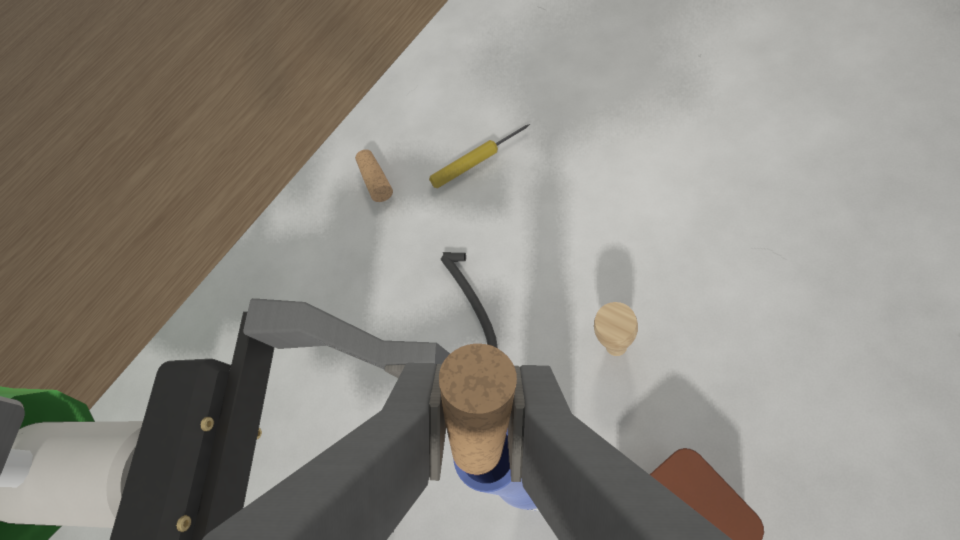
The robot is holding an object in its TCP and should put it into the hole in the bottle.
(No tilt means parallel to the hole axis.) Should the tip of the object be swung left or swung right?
It should be swung right.

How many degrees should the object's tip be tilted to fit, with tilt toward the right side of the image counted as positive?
14°

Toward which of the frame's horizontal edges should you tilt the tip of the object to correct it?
Toward the top edge
